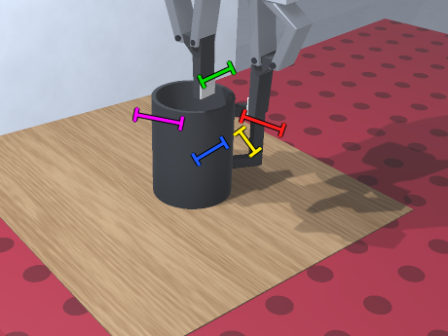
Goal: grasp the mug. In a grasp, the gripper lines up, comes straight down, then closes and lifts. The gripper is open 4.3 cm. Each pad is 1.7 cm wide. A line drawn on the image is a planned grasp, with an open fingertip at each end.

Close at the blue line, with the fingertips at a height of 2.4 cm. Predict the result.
It's held firmly, and lifts cleanly.
